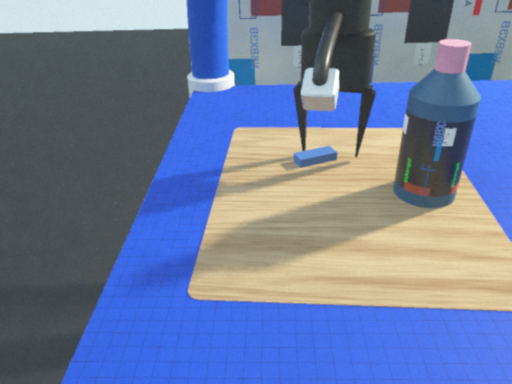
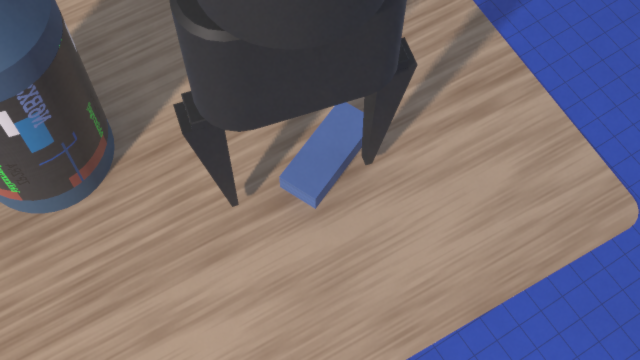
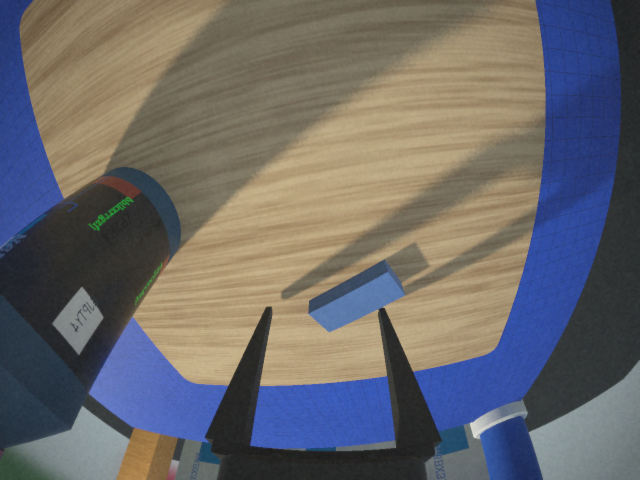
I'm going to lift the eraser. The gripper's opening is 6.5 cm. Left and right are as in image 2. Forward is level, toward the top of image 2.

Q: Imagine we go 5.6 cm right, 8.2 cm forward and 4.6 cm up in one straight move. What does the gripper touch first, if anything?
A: Nothing
